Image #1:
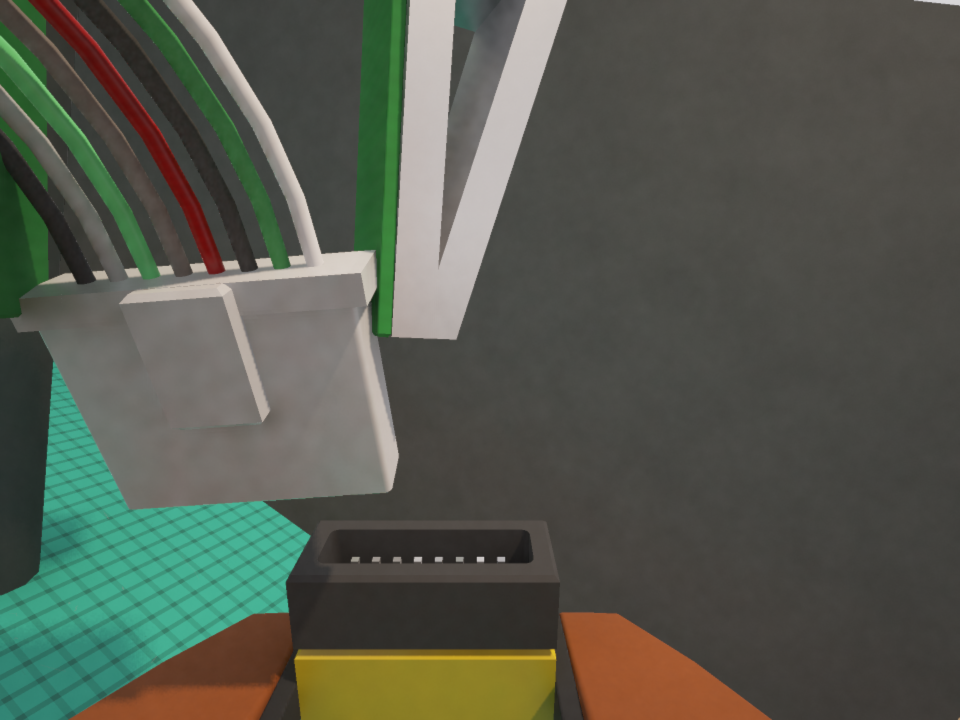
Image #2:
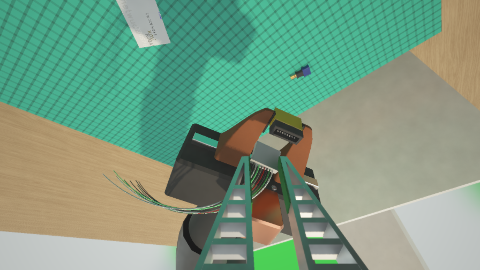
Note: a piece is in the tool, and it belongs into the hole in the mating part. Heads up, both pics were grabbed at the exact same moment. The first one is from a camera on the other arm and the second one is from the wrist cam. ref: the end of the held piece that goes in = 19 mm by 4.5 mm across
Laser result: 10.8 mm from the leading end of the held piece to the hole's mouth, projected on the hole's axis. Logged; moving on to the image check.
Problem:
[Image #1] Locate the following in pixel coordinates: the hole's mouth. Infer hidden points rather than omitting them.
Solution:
(427, 545)

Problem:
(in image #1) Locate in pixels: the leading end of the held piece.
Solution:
(270, 483)

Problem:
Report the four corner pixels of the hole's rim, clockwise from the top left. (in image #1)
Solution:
(331, 529), (529, 529), (534, 563), (315, 563)

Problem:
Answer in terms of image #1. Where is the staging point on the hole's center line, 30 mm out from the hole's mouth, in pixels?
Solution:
(417, 217)

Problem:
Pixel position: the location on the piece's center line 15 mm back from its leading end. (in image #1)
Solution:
(207, 292)

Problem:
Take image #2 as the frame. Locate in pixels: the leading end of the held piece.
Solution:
(268, 147)

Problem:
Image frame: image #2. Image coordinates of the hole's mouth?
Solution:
(286, 135)

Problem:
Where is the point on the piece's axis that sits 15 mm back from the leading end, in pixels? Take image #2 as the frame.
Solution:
(263, 164)

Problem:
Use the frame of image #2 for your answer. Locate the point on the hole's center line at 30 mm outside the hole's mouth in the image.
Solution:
(287, 167)

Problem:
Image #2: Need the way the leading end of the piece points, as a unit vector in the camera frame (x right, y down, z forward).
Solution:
[0.27, -0.76, 0.59]

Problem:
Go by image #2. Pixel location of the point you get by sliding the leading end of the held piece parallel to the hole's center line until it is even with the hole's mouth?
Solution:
(268, 137)

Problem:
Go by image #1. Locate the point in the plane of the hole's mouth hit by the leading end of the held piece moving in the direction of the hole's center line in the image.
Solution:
(284, 604)

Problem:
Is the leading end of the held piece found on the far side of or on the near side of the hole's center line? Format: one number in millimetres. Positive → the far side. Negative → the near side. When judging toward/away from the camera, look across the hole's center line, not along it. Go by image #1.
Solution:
-5

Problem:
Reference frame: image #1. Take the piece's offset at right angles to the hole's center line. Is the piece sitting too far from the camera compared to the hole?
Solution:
No

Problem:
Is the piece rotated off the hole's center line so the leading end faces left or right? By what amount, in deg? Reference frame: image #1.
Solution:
Right, 7°

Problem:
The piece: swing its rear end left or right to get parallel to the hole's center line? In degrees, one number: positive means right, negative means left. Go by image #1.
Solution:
+7

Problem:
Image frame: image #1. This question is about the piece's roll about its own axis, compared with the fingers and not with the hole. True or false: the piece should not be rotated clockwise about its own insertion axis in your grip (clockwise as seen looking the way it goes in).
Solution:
True

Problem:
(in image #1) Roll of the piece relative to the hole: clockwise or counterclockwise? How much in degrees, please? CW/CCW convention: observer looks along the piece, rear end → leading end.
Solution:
0°

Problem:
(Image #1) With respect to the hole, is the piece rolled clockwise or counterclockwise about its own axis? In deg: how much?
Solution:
0°

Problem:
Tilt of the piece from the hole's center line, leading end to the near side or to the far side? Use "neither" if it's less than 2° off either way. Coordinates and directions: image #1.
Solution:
Far side

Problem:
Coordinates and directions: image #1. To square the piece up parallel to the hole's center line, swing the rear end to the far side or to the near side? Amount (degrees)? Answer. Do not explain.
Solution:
Far side, 10°
